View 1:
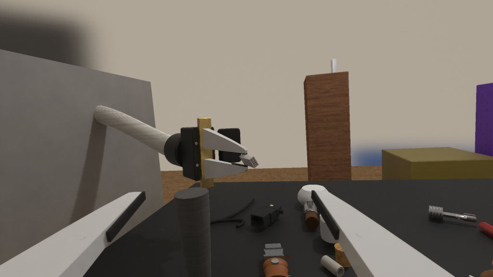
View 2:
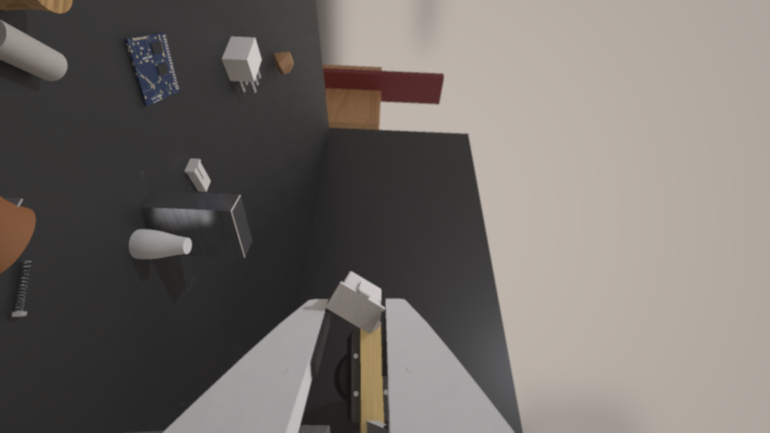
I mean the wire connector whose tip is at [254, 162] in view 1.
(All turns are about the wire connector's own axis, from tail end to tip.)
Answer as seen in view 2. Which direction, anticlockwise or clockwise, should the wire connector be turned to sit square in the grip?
Anticlockwise

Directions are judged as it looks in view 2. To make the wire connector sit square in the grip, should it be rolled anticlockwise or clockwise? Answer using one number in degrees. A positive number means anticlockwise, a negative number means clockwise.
31
